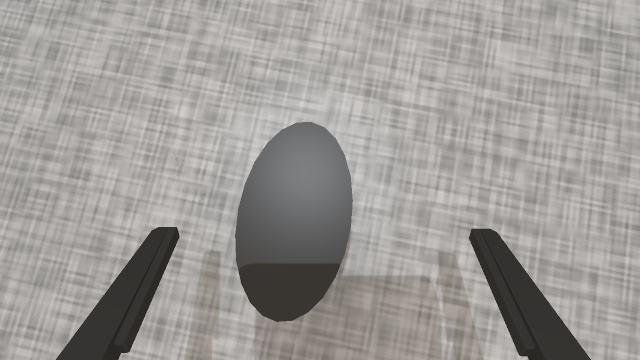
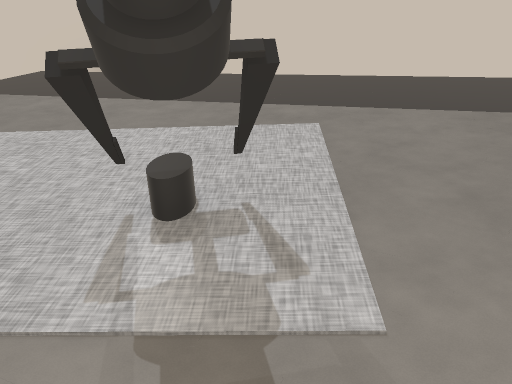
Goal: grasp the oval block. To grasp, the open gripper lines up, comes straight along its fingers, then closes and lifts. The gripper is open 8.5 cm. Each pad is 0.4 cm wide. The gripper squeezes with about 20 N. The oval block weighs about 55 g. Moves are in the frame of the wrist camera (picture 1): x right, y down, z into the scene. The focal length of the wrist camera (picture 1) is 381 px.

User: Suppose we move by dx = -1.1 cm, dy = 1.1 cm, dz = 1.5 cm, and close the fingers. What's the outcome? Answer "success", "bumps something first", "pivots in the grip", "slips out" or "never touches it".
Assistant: success

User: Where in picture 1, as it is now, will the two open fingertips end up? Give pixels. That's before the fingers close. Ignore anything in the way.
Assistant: (162, 258) and (417, 260)
